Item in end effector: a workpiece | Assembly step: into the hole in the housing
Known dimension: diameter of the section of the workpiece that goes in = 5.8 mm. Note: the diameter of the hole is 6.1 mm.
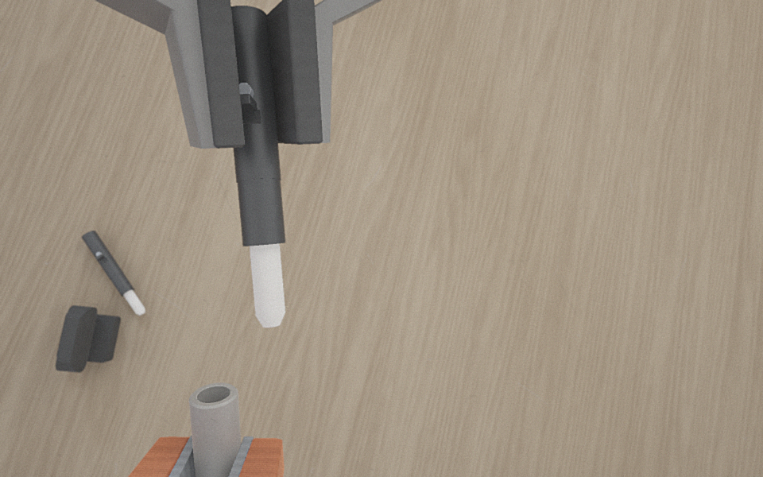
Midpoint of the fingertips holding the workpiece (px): [257, 144]
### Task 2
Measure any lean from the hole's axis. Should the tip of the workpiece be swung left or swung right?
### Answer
It should be swung left.
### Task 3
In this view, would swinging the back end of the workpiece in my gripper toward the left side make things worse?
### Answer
Yes
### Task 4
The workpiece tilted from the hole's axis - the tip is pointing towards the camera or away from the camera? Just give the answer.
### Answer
Towards
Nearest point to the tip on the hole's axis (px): [209, 335]
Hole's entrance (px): [213, 393]
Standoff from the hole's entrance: 0.012 m
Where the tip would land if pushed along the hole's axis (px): [273, 380]
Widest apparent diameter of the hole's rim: 34 px
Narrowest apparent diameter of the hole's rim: 16 px
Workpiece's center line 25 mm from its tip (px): [260, 201]
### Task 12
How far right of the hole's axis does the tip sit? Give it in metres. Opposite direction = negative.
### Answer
0.012
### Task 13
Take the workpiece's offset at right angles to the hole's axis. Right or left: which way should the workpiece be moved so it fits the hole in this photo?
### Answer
left
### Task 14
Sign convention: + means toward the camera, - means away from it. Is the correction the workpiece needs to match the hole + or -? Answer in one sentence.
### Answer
The correction is +.
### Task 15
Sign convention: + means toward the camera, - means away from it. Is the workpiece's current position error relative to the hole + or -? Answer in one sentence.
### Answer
The error is -.
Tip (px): [271, 325]
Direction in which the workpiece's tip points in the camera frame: [0.08, 1.00, 0.03]
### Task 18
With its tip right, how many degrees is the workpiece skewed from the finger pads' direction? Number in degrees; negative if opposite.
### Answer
-3
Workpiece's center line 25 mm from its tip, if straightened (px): [266, 202]
